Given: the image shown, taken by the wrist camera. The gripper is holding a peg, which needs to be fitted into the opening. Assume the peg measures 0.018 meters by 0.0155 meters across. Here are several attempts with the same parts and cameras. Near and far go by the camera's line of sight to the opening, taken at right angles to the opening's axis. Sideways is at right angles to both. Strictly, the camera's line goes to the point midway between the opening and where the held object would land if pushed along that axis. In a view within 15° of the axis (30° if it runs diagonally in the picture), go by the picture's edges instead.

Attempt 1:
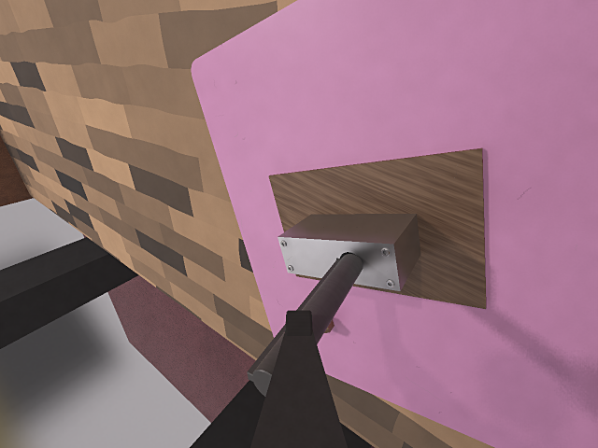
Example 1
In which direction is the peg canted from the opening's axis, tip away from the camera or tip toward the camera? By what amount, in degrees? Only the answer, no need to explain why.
away, 7°

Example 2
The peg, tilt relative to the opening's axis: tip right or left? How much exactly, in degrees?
left, 4°
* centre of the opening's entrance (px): [350, 263]
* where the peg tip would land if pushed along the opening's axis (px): [353, 262]
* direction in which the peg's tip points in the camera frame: [0.48, -0.36, 0.80]

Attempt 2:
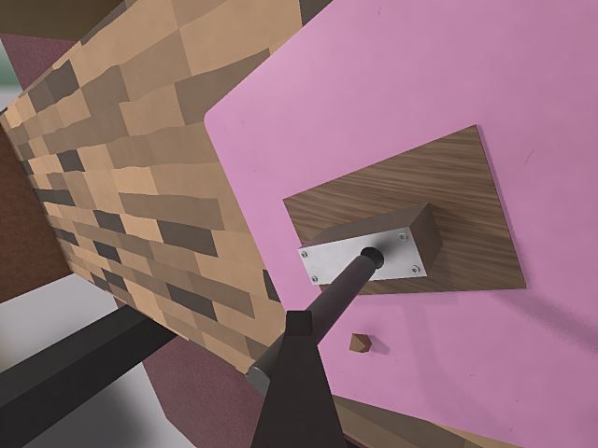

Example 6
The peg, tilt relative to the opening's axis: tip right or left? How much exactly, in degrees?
0°
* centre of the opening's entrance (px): [371, 258]
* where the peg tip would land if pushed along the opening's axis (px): [371, 258]
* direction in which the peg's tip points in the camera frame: [0.58, -0.36, 0.73]

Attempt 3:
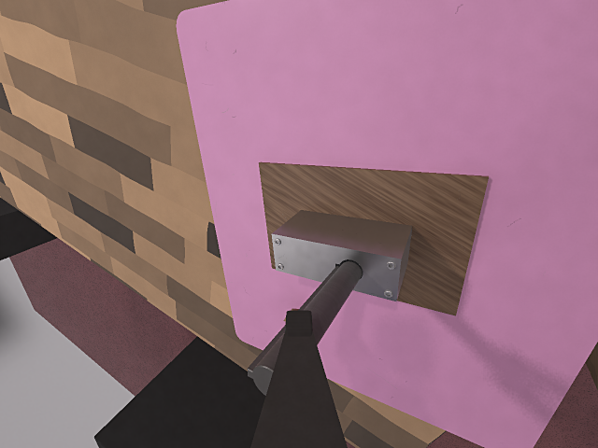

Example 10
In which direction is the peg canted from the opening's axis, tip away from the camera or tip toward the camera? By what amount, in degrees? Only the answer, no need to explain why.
away, 7°

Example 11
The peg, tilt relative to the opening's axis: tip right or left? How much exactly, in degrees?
right, 3°
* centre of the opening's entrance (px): [350, 270]
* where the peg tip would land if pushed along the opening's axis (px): [351, 270]
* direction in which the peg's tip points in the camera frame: [0.47, -0.29, 0.83]

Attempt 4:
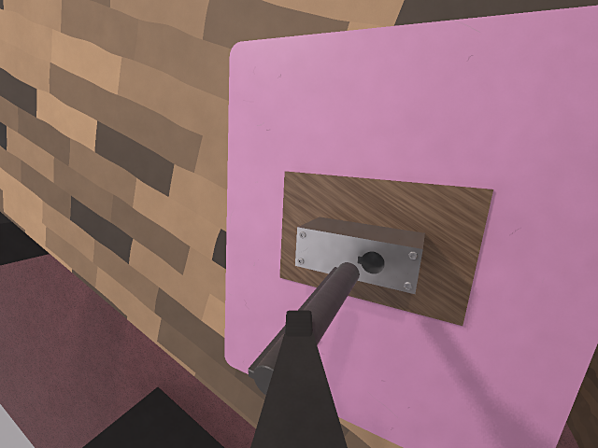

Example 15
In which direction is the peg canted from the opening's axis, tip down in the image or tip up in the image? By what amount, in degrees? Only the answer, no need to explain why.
up, 5°

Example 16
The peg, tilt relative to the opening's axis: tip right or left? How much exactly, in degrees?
right, 2°
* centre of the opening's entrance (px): [372, 262]
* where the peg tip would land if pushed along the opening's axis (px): [356, 262]
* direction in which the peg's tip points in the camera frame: [0.46, -0.28, 0.84]

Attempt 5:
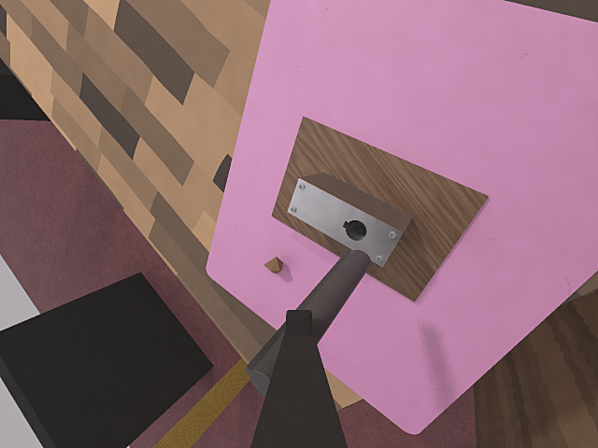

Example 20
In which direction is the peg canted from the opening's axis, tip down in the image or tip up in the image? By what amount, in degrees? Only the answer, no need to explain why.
up, 9°

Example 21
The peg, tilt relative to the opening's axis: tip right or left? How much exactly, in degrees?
right, 4°
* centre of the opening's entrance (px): [355, 230]
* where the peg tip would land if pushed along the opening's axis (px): [375, 240]
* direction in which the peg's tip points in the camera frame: [0.54, -0.40, 0.74]

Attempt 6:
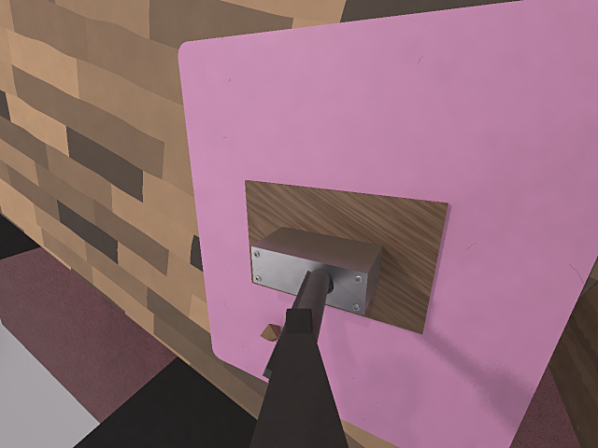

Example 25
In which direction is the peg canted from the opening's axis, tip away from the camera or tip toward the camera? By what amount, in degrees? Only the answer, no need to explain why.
away, 15°

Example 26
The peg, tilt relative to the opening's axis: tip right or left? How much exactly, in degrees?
left, 9°
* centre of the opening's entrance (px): [322, 283]
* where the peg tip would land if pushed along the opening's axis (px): [320, 277]
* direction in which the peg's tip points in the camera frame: [0.19, -0.21, 0.96]

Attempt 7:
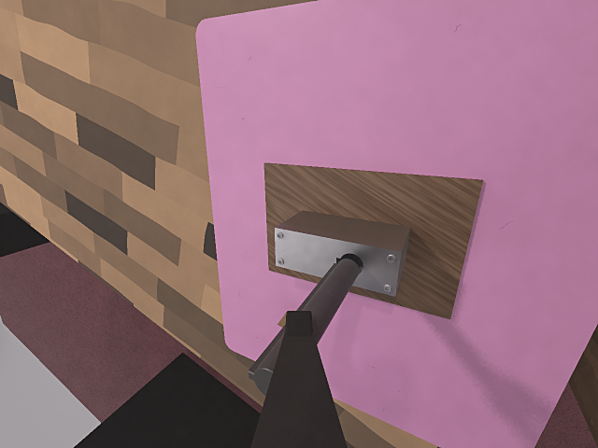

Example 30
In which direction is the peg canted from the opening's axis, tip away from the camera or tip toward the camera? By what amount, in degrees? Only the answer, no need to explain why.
0°

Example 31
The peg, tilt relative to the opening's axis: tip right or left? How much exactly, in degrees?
0°
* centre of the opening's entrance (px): [351, 264]
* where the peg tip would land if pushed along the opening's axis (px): [351, 264]
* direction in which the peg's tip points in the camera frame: [0.45, -0.31, 0.83]

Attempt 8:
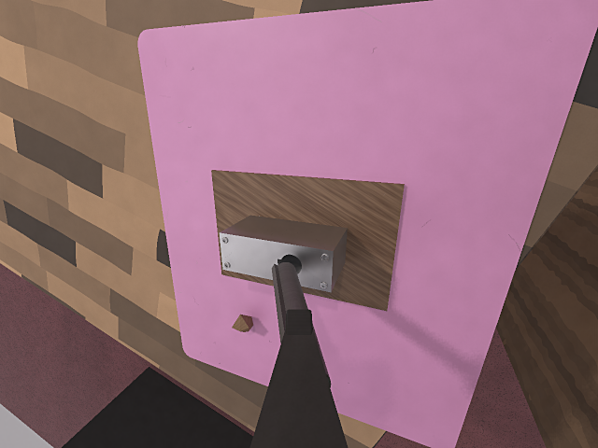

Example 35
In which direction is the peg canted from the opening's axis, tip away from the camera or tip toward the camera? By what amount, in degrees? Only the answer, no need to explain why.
away, 21°

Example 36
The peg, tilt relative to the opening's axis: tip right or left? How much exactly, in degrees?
left, 21°
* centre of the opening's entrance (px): [291, 264]
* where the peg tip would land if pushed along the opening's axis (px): [291, 264]
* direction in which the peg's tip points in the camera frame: [-0.15, -0.27, 0.95]
